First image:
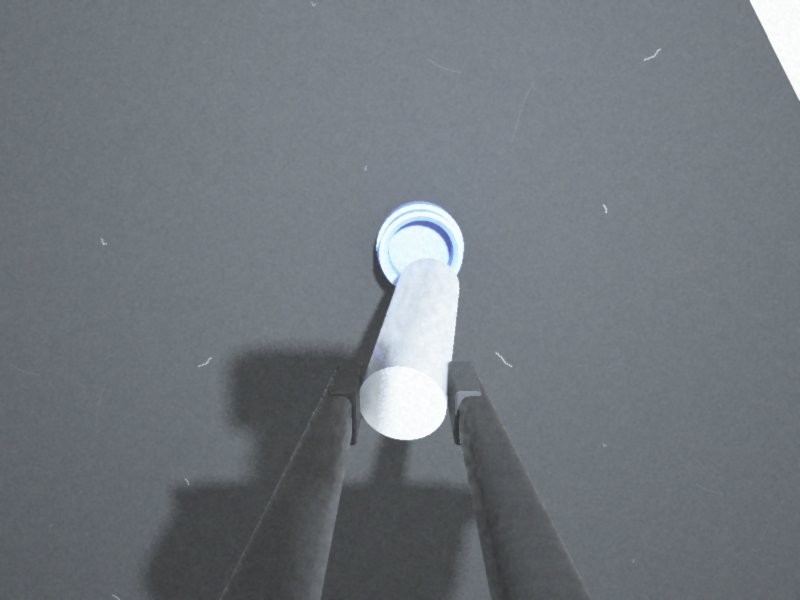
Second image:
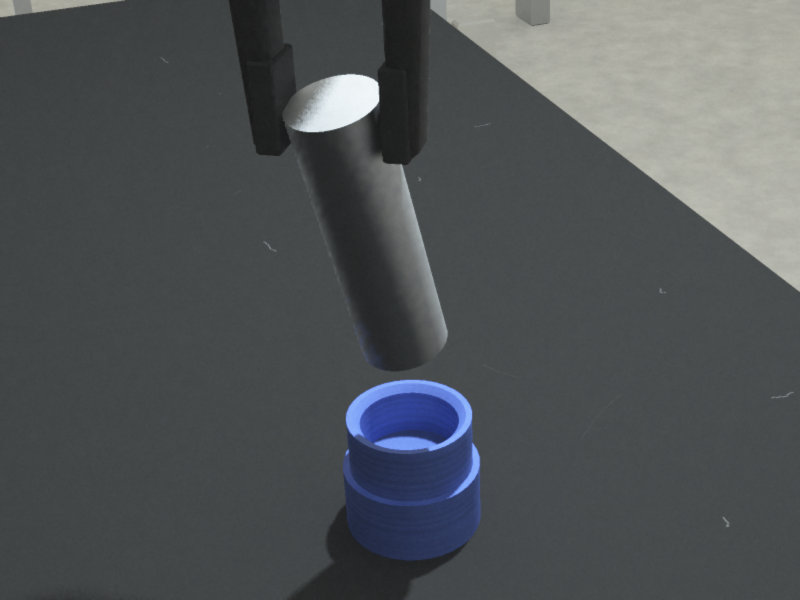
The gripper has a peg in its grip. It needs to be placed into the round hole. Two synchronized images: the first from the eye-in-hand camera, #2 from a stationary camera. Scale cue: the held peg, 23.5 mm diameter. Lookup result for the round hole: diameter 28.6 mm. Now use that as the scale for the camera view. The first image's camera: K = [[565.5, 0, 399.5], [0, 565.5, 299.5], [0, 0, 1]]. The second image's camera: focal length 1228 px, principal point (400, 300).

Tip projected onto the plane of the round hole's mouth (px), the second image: (408, 432)
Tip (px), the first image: (428, 286)
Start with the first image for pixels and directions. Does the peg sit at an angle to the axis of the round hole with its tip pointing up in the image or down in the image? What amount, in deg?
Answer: Up, 12°
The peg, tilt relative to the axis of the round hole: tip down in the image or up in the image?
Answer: Up
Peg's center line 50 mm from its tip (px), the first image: (413, 354)
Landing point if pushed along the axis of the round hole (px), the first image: (425, 271)
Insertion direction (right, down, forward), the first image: [0.01, -0.23, 0.97]
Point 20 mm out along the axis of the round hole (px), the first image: (422, 261)
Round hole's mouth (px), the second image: (408, 415)
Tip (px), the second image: (404, 340)
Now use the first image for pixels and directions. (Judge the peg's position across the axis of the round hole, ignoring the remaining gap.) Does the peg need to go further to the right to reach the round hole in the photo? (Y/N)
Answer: N
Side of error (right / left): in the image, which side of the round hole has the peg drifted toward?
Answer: Right
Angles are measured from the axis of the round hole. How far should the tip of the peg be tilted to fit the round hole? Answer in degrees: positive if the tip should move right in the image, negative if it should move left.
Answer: -7°
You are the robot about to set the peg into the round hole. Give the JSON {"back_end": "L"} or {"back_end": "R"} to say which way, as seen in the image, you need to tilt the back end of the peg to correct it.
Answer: {"back_end": "R"}
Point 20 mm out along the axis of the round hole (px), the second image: (406, 356)
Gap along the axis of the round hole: 30.4 mm
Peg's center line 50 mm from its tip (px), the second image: (358, 191)
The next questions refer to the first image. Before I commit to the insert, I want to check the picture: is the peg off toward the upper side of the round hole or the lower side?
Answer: It's off toward the lower side in the picture.
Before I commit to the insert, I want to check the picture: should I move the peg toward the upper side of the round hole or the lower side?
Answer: Move it toward the upper side in the picture.
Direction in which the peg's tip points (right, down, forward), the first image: [0.14, -0.43, 0.89]
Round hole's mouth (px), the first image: (420, 253)
